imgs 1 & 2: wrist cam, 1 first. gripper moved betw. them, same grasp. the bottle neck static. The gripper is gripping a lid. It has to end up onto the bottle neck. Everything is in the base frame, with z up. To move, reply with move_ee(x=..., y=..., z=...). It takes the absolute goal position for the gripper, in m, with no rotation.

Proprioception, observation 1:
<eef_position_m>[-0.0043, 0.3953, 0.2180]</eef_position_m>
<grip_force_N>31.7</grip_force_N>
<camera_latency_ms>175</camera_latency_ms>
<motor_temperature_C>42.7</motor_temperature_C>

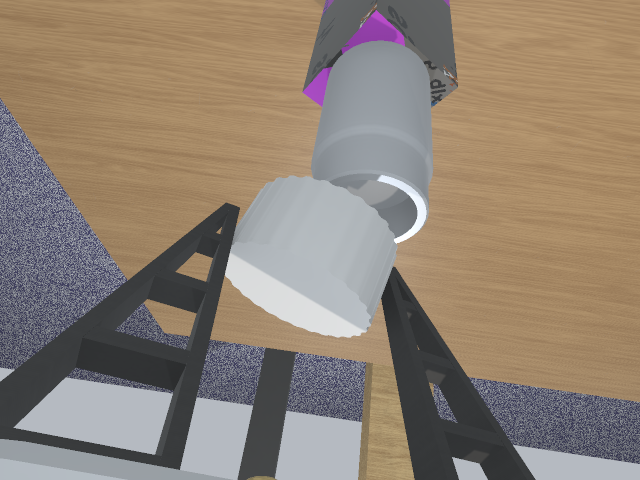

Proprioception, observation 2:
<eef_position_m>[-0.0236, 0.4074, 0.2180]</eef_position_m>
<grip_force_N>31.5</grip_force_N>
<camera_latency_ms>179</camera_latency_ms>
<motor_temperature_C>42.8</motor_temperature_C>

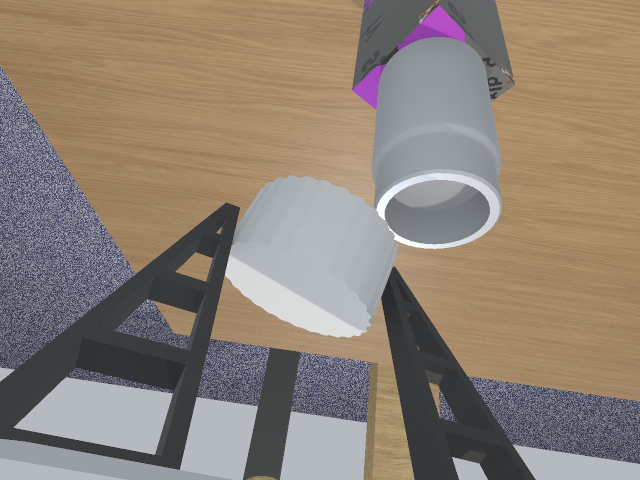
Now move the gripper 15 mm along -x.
move_ee(x=-0.0386, y=0.4074, z=0.2180)

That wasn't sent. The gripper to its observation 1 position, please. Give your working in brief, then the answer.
Now at [-0.0236, 0.4074, 0.2180]
Move by [0.0193, -0.0121, 0.0000]
x: -0.0236 + 0.0193 = -0.0043
y: 0.4074 - 0.0121 = 0.3953
z: 0.2180 + 0.0000 = 0.2180
=> move_ee(x=-0.0043, y=0.3953, z=0.2180)
